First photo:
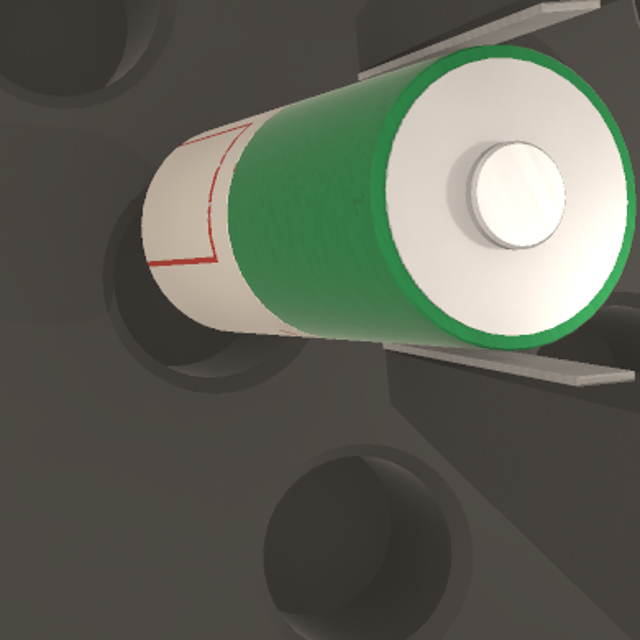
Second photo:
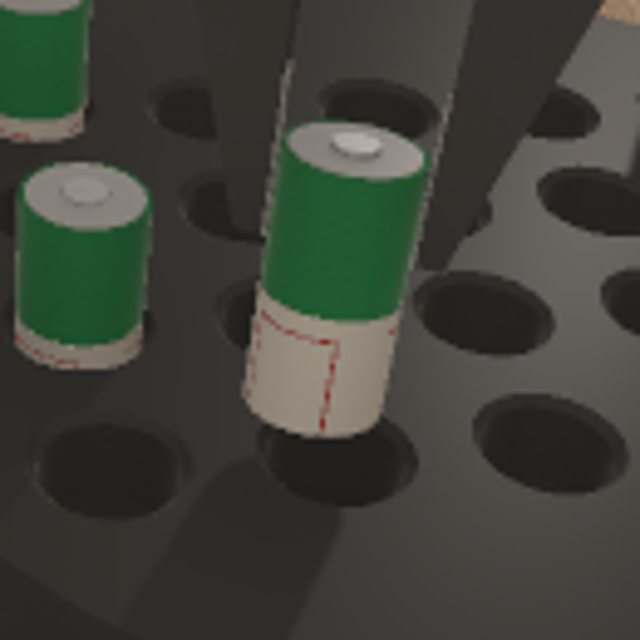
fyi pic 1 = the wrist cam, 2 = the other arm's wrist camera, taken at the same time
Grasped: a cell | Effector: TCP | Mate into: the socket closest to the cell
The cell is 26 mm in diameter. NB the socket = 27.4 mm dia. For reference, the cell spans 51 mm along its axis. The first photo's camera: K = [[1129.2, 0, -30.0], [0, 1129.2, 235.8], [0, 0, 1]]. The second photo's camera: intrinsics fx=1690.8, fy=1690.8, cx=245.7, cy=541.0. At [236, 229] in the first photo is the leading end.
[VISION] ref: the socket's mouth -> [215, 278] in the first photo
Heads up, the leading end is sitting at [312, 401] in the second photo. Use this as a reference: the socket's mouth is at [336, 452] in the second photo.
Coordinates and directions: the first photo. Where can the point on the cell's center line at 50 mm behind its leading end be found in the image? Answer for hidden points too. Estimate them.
[510, 196]

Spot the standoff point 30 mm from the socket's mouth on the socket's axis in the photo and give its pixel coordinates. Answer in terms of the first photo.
[302, 280]

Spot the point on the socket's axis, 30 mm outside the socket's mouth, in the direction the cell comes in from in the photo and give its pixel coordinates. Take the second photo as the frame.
[361, 324]

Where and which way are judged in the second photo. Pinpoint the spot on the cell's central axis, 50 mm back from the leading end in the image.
[356, 149]

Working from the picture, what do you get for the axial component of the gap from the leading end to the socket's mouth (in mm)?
10.8 mm

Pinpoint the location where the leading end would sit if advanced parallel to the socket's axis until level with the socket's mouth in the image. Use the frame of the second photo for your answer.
[304, 445]

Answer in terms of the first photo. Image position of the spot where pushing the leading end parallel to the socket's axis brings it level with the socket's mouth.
[209, 232]

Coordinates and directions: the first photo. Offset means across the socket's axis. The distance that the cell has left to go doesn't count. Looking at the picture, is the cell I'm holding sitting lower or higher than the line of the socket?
higher

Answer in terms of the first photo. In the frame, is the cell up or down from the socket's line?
It's up from the line in the frame.

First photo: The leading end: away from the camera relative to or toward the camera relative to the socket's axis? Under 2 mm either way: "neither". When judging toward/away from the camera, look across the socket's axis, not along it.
neither

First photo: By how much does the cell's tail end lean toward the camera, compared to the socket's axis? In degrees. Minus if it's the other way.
-7

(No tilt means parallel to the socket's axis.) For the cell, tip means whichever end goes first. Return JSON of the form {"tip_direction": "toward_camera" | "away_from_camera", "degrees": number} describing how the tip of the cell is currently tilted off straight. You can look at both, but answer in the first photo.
{"tip_direction": "toward_camera", "degrees": 7}

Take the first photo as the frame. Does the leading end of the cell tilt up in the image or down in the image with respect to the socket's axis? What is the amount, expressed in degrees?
Down, 1 deg

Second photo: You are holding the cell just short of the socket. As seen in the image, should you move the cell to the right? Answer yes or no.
Yes
